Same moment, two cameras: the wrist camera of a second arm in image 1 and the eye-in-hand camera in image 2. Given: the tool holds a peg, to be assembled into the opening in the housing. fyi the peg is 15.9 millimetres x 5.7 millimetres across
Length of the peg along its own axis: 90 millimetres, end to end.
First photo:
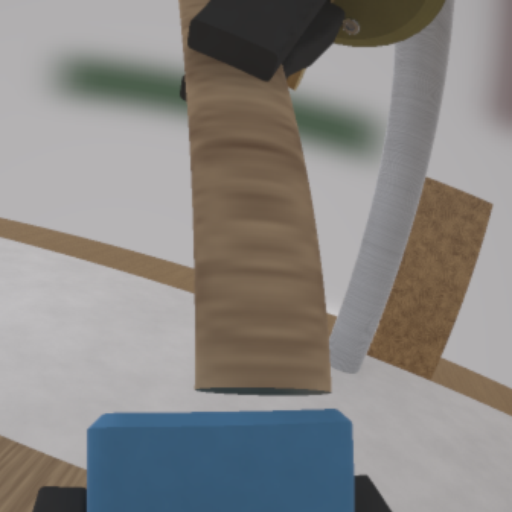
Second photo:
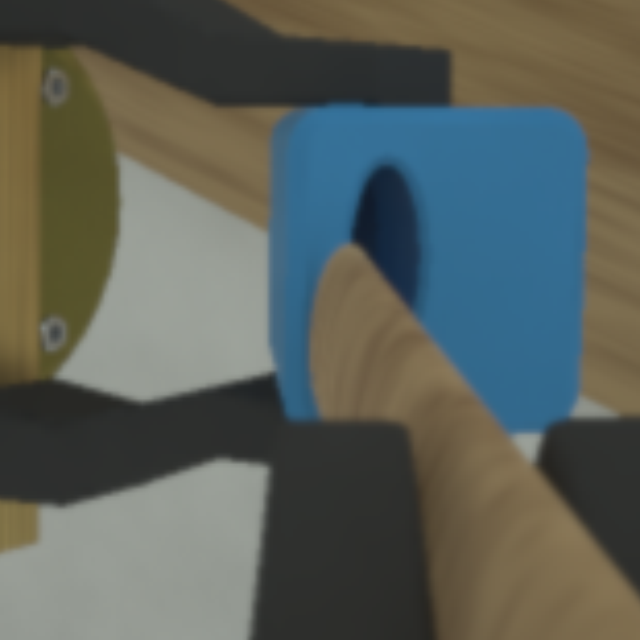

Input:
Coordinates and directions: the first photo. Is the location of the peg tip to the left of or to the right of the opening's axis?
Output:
right
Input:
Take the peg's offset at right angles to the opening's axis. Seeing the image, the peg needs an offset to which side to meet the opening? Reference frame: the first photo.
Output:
The left
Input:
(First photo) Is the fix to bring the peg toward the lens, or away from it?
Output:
Away from the lens, 2 mm.
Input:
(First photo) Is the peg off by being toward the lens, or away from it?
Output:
Toward the lens, 2 mm.
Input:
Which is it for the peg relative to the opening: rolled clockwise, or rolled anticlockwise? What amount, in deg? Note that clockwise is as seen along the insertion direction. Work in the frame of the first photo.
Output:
clockwise, 1°
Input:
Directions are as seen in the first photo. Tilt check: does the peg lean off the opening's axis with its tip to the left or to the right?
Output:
left
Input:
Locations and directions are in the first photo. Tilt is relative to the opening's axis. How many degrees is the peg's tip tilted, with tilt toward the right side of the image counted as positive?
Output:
-2°
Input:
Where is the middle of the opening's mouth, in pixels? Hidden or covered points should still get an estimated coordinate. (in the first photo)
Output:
(204, 417)
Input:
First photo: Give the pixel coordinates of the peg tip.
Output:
(265, 391)
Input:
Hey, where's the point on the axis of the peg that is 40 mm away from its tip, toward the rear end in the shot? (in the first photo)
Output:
(242, 109)
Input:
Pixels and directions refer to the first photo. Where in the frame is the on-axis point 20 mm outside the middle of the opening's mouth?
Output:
(197, 254)
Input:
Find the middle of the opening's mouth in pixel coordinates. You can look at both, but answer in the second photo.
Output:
(386, 261)
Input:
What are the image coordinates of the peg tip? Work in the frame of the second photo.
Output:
(344, 339)
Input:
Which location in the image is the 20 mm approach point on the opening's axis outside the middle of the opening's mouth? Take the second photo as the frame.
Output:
(427, 295)
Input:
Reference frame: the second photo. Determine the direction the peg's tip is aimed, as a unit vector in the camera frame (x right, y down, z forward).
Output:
[0.03, 0.01, 1.00]
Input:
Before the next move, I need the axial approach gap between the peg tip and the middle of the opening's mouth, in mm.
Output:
2 mm
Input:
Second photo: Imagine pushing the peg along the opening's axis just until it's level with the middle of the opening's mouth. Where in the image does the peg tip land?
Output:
(341, 334)
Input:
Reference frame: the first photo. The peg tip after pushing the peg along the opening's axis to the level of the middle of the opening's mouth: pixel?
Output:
(266, 413)
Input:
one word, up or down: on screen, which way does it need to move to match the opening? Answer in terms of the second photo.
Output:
up
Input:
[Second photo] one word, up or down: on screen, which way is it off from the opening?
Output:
down
